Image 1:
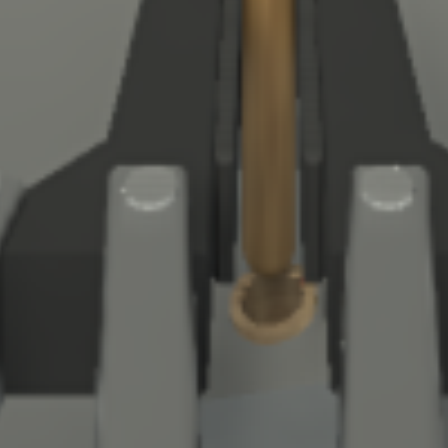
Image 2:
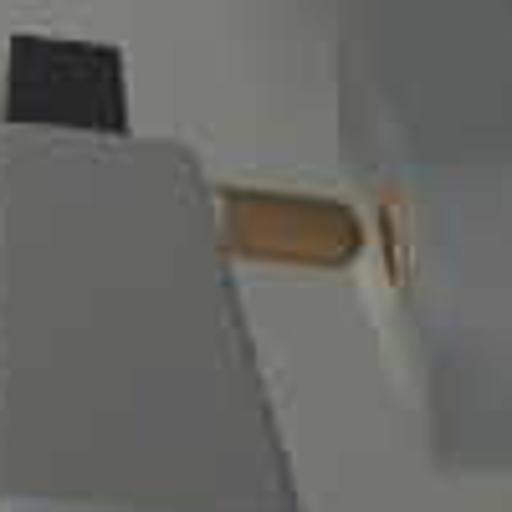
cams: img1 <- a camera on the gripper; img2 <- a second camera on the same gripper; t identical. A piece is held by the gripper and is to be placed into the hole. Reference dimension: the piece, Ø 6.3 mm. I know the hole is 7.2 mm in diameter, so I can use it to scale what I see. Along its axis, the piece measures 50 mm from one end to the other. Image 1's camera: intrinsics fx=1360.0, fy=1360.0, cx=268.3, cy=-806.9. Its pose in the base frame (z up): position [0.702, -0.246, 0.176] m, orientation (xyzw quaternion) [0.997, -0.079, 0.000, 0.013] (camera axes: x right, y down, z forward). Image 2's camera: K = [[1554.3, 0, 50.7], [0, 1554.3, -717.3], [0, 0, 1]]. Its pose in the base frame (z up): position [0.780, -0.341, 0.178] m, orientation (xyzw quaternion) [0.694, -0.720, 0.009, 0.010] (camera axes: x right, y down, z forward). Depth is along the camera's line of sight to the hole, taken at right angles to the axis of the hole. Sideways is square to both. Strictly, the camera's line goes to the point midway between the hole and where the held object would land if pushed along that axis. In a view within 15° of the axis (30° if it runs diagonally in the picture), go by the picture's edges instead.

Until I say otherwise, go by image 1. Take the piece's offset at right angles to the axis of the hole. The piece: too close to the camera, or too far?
Too far
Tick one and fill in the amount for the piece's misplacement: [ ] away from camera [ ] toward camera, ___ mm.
Away from camera, 1 mm
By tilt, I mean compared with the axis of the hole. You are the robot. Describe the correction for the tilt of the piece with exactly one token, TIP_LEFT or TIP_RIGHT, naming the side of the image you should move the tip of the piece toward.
TIP_RIGHT
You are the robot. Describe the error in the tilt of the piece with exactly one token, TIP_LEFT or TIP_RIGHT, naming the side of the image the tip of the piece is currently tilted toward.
TIP_LEFT
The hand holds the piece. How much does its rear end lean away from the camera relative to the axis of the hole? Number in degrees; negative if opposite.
0
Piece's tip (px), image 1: (268, 269)
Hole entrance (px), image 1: (272, 296)
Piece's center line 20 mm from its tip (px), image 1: (268, 97)
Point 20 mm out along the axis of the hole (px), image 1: (245, 129)
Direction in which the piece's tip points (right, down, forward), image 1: [0.00, 1.00, 0.00]
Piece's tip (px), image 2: (362, 237)
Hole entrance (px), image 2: (388, 241)
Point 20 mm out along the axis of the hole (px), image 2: (191, 252)
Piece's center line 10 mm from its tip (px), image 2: (264, 225)
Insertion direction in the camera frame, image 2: [1.00, -0.04, 0.03]
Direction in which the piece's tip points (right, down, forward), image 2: [0.99, 0.12, 0.00]
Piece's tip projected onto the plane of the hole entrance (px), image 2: (385, 236)
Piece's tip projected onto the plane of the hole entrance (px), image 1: (272, 289)
